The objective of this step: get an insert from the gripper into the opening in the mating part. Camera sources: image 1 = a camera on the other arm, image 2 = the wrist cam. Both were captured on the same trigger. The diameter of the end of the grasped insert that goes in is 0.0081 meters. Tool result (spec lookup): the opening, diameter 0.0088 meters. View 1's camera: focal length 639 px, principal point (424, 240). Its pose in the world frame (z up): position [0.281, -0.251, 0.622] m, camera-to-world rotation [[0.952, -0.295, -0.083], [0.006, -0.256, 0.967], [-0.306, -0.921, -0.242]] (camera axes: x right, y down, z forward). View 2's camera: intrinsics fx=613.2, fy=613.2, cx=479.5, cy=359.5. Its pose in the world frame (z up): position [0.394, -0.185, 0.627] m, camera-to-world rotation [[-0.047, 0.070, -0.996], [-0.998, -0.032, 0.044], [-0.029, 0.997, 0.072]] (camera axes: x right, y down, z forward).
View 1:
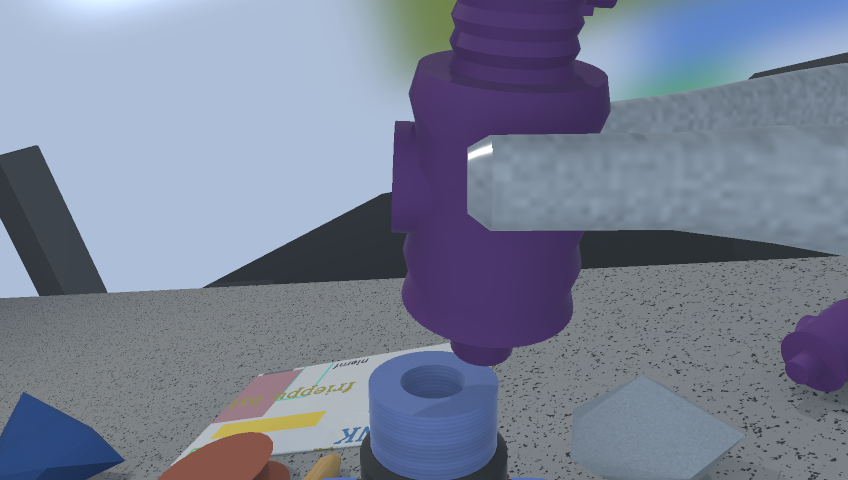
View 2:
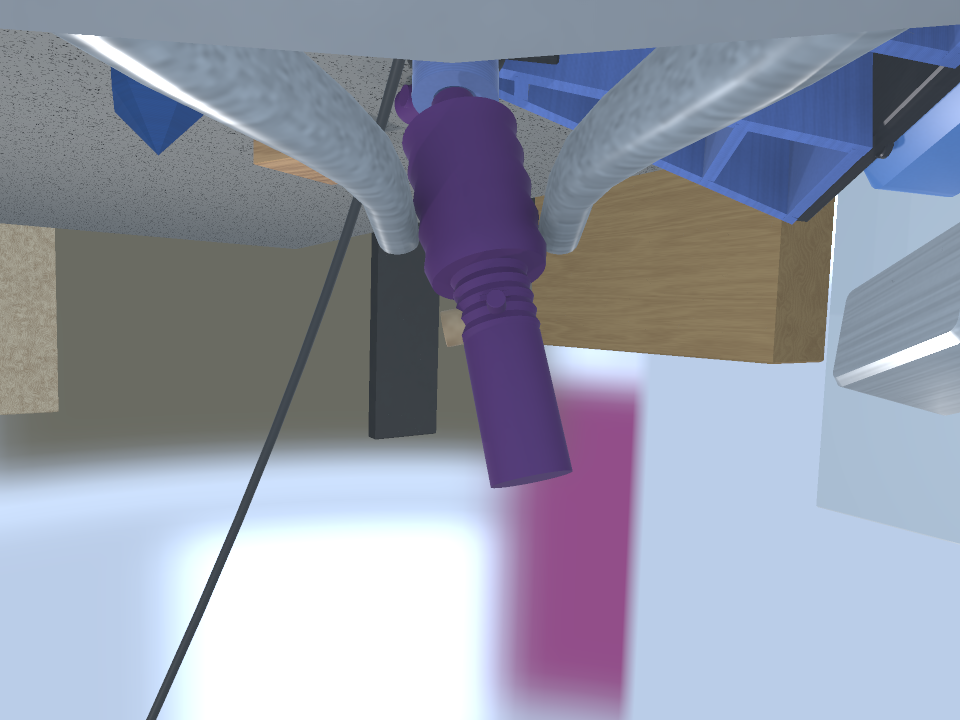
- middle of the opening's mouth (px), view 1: (433, 380)
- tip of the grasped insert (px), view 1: (481, 347)
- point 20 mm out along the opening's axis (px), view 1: (432, 236)
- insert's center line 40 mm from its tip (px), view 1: (515, 29)
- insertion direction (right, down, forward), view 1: [0.01, 0.96, 0.30]
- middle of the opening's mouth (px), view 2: (455, 100)
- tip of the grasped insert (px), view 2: (452, 102)
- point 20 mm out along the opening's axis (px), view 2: (454, 192)
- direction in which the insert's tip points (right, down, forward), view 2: [-0.18, -0.94, 0.29]
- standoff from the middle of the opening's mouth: 5 mm
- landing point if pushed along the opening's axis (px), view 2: (452, 79)
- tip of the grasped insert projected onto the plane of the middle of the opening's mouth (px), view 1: (480, 380)
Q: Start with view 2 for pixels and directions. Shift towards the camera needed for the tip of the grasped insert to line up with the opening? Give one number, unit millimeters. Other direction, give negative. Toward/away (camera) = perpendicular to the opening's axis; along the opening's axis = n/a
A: -6
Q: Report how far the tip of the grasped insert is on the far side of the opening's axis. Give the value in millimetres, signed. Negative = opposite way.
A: -6
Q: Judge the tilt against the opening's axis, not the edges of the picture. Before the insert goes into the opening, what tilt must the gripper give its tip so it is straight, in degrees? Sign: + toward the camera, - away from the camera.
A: +4°
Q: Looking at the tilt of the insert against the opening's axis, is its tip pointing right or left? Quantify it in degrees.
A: left, 10°
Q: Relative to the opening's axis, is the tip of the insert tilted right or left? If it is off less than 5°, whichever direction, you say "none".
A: left
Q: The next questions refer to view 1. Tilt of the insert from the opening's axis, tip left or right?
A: left
